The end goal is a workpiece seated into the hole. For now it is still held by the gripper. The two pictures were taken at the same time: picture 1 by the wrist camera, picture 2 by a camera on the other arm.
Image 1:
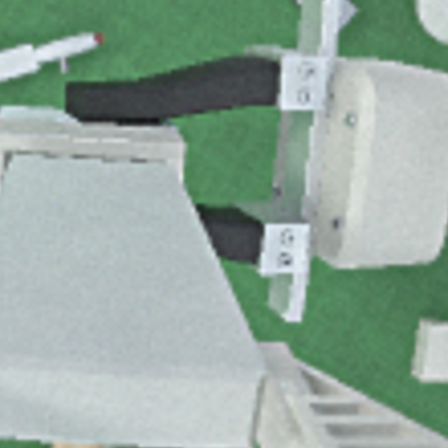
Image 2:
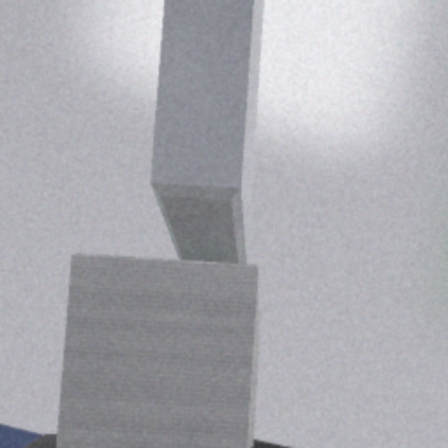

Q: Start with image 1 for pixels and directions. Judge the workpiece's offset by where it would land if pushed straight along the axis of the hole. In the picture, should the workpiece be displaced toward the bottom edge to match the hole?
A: Yes
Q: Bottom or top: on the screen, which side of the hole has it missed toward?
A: top
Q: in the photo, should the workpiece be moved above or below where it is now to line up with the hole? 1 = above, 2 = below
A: 2
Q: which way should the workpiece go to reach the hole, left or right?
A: left
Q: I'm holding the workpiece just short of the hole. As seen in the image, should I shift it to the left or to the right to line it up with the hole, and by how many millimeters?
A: To the left, 2.0 mm
